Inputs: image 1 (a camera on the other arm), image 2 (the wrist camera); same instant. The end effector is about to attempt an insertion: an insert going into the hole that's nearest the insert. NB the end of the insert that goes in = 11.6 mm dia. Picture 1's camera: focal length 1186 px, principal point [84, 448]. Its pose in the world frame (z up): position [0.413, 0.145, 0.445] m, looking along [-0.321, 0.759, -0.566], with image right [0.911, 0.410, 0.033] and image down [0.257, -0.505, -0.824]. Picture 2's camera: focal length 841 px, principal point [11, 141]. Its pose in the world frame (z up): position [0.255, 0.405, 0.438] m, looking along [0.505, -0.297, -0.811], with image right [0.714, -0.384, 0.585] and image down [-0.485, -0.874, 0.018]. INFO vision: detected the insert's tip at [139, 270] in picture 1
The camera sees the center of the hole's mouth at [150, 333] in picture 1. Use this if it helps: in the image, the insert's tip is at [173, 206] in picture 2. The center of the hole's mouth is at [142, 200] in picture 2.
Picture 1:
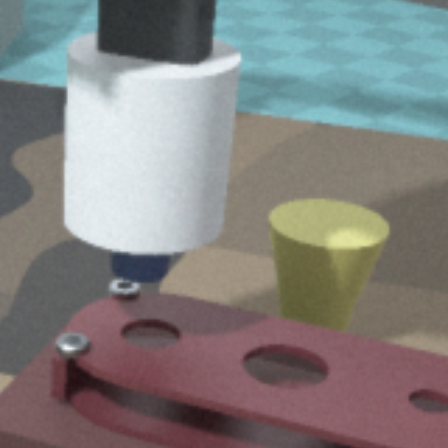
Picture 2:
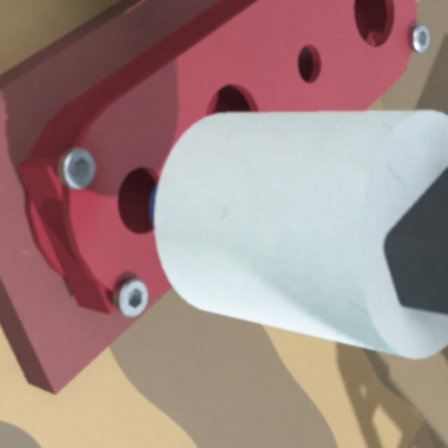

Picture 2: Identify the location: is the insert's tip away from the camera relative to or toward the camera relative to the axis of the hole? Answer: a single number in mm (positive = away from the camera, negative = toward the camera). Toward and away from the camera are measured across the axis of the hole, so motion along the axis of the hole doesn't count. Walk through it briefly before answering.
Picture 2: tip at [173, 206], hole at [142, 200]
Picture 1: tip at [139, 270], hole at [150, 333]
Let g be the gap along the axis, d the offset away from picture 2's camera, and s the offset downward in picture 2
s ≈ 0.5 mm
In picture 2 it looks 5.0 mm out along the axis: 0.71 g + 0.71 d = 5.0
In picture 1 it looks 12.1 mm out along the axis: 0.88 g - 0.4 d - 0.27 s = 12.1
Solving: g = 11.8 mm, d = -4.7 mm
So: -4.7
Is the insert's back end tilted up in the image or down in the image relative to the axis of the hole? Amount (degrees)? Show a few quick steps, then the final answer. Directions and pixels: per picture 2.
Tip at [173, 206]
30 mm back along its center line: [337, 224]
If it were straight, that would be at [337, 224]
The difference has a component of 0.0 px down in the image
At about 7.41 px/mm, that's 0.0 / 7.41 = 0.0 mm
Its back end leans asin(0.0 / 30) = 0° that way
So: 0°
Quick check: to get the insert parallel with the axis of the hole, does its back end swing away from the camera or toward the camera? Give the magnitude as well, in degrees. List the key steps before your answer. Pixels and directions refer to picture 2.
Tip at [173, 206]
30 mm back along its center line: [337, 224]
If it were straight, that would be at [337, 224]
The difference has a component of 0.0 px away from the camera
At about 4.3 px/mm, that's 0.0 / 4.3 = 0.0 mm
Its back end leans asin(0.0 / 30) = 0° that way
So: 0°
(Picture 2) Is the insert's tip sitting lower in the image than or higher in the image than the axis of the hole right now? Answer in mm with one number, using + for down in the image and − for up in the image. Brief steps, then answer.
Tip at [173, 206], hole at [142, 200]
Gap along the axis ≈ 11.8 mm
Pushed straight in, it lands at [123, 201]
Its miss has a component of 2.6 px down in the image
Scale that way ≈ 5.65 px/mm
Offset = 2.6 / 5.65 = 0.5 mm
So: 0.5
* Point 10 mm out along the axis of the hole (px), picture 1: [154, 288]
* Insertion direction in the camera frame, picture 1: [-0.03, 0.82, 0.57]
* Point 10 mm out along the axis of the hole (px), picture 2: [184, 204]
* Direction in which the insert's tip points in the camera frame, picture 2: [-0.59, -0.02, 0.81]
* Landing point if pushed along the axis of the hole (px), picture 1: [136, 323]
